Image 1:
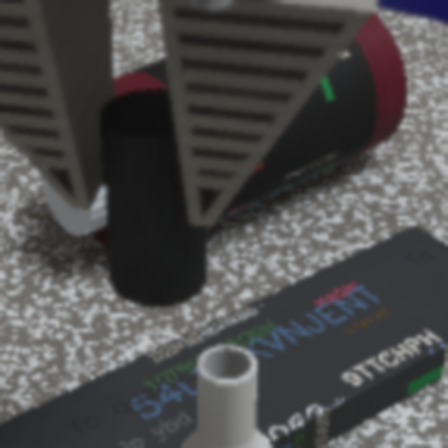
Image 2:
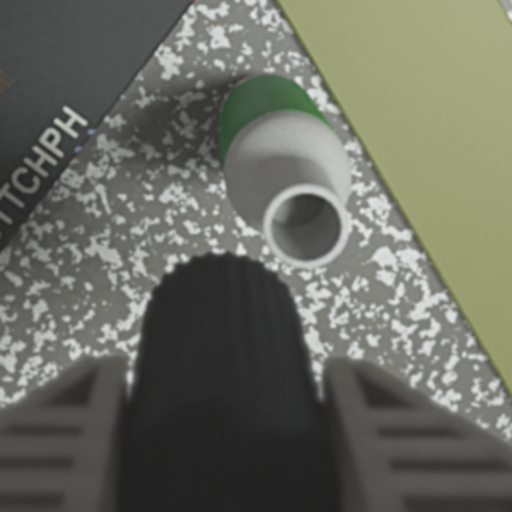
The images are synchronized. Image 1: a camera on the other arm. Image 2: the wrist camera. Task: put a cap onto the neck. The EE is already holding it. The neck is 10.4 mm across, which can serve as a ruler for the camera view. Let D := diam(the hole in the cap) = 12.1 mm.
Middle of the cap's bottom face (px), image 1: x=158, y=279
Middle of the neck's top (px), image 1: x=227, y=363
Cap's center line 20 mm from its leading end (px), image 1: x=154, y=173
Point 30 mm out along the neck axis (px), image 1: x=228, y=219
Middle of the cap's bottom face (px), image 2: x=221, y=327
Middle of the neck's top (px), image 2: x=306, y=227
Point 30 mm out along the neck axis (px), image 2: x=343, y=329
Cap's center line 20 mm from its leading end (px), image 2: x=225, y=427
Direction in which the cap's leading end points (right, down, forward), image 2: [0.02, -0.11, 0.99]
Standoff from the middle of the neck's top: 19.4 mm
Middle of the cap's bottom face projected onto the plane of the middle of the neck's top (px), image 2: x=218, y=262
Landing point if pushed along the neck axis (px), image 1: x=161, y=369
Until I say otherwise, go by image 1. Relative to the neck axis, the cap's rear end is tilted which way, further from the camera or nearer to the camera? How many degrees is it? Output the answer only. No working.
0°
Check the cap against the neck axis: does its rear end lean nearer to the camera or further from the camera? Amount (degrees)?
0°
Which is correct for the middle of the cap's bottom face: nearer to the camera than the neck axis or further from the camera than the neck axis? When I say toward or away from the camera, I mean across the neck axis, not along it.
Nearer
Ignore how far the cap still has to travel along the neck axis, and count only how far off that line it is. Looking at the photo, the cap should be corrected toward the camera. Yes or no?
No
